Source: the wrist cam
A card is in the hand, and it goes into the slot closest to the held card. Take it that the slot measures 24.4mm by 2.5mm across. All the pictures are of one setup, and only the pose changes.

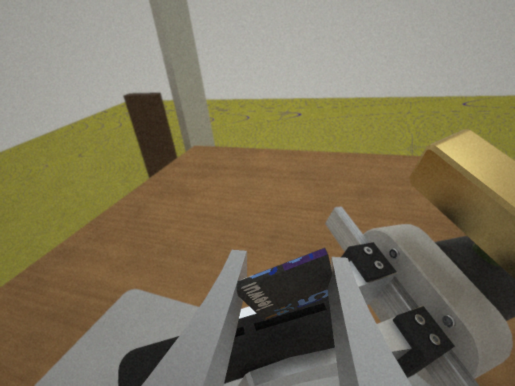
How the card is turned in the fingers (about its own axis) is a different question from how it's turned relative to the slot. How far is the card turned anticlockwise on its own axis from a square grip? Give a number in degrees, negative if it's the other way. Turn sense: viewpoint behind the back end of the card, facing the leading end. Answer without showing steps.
+22

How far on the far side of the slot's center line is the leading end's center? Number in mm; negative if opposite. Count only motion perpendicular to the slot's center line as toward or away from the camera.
+1.3

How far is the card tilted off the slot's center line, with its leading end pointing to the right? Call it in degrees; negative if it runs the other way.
+10

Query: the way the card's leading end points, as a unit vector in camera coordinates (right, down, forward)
[0.24, 0.54, 0.81]

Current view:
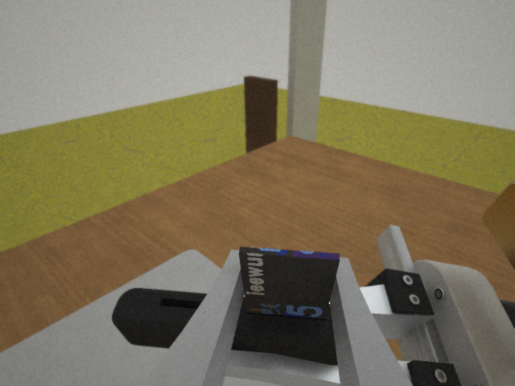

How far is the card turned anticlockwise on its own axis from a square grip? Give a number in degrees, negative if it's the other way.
0

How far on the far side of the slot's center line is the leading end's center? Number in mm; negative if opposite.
0.0

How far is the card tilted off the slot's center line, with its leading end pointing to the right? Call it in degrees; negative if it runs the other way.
0

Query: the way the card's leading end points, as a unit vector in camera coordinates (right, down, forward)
[0.03, 0.71, 0.70]

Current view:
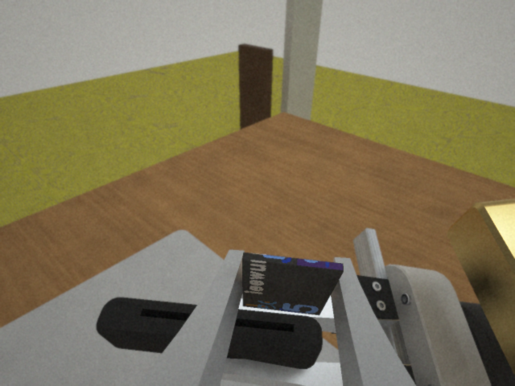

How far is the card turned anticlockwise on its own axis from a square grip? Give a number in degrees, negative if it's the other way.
0

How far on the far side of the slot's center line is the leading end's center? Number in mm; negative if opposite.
+2.1

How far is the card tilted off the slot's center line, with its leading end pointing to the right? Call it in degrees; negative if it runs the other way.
-3

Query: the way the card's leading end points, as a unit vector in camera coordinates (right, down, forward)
[-0.04, 0.62, 0.78]

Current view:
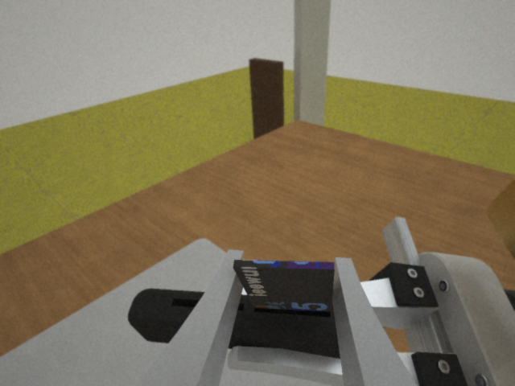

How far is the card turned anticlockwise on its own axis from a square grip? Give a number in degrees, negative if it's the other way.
0

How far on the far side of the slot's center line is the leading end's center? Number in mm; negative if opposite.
0.0

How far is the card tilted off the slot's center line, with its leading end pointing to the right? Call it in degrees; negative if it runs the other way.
+4

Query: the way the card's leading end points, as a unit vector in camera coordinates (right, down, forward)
[0.14, 0.59, 0.79]

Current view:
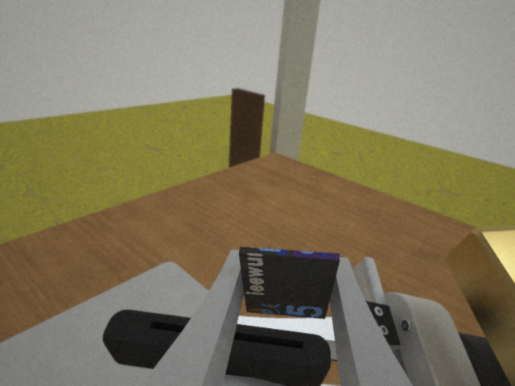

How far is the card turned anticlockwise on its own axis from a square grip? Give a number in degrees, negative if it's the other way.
0

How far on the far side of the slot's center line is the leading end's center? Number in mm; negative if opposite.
+3.0

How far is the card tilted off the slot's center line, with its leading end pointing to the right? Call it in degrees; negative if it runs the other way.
+5

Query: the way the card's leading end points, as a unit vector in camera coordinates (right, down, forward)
[0.03, 0.71, 0.70]
